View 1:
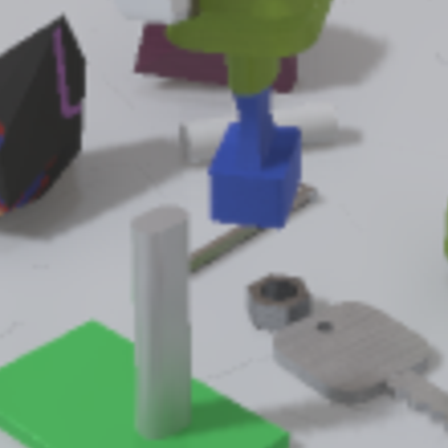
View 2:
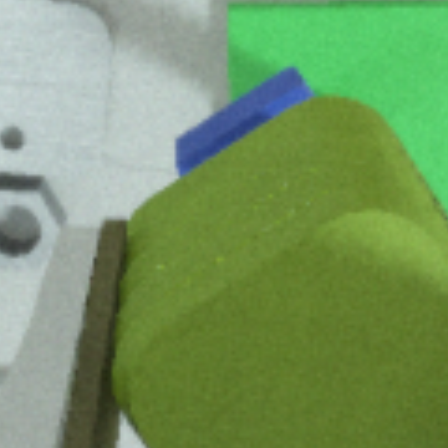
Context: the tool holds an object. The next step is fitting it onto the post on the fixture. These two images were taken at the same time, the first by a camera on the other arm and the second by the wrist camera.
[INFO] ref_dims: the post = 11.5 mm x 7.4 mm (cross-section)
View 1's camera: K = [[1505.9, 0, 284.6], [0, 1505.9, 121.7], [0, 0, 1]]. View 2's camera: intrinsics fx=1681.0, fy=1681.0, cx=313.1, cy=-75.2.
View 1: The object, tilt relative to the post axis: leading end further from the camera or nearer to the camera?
further

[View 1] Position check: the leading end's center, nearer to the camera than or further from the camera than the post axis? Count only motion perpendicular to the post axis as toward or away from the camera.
nearer

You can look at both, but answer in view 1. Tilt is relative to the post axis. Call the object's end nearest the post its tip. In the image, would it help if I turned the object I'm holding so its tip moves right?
No

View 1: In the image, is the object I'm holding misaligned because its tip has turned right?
Yes

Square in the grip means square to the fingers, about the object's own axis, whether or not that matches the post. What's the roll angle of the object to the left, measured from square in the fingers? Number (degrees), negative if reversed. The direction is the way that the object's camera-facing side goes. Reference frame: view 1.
-31.4

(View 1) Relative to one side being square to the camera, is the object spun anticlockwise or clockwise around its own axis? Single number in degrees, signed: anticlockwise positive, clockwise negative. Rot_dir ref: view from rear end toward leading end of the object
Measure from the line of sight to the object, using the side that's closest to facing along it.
-13.0

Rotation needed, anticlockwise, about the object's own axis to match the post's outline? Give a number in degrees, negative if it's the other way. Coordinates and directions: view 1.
-31.3

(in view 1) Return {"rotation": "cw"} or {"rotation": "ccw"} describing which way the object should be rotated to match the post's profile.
{"rotation": "cw"}
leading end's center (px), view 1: (257, 199)
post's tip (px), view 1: (160, 218)
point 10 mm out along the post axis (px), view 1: (158, 170)
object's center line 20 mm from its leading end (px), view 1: (254, 102)
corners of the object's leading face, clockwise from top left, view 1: (231, 169), (302, 176), (284, 230), (209, 222)
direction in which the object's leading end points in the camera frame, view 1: [0.01, 0.85, 0.52]
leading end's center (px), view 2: (261, 145)
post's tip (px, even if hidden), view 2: (335, 248)
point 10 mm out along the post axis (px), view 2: (337, 280)
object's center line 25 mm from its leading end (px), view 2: (278, 212)
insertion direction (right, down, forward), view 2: [-0.01, -0.20, 0.98]
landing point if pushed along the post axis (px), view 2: (262, 128)
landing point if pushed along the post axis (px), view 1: (256, 232)

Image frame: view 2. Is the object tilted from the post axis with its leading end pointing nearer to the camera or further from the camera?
further

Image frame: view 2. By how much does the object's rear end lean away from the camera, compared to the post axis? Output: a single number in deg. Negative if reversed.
-2.7
